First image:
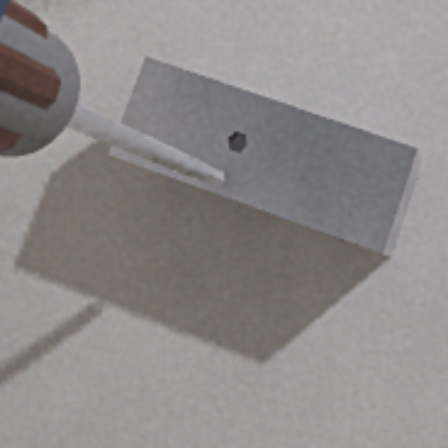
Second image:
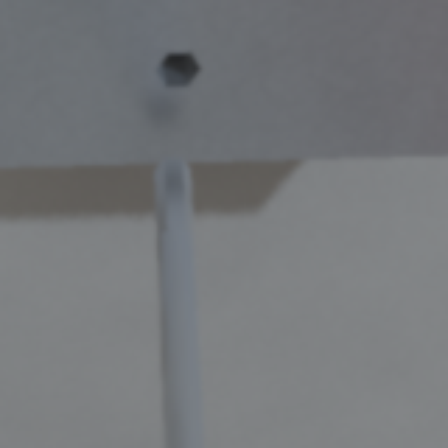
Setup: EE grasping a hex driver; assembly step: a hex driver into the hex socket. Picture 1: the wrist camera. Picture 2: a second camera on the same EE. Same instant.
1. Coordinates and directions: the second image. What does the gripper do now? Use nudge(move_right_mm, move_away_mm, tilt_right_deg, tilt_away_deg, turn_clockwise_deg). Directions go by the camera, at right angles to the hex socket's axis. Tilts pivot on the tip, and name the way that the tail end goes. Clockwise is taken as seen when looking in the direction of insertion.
nudge(1.8, -7.1, 4, 1, 0)
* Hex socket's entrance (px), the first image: (237, 142)
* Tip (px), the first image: (216, 178)
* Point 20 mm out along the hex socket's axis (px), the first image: (215, 128)
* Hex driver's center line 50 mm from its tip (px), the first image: (121, 136)
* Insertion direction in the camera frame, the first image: [0.13, 0.25, 0.96]
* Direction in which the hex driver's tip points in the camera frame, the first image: [0.19, 0.28, 0.94]
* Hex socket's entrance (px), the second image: (178, 69)
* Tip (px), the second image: (172, 169)
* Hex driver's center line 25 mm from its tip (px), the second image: (180, 363)
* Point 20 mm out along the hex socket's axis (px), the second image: (202, 218)
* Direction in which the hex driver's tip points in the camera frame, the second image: [0.04, -0.78, 0.62]
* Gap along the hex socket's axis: 4.1 mm
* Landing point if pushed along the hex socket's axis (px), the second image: (167, 140)
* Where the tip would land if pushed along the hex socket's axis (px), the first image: (221, 180)
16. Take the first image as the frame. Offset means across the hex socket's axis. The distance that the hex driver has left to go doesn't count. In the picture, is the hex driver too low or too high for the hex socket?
It's too low in the picture.
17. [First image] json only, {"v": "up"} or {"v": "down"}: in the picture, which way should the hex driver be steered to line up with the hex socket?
{"v": "up"}
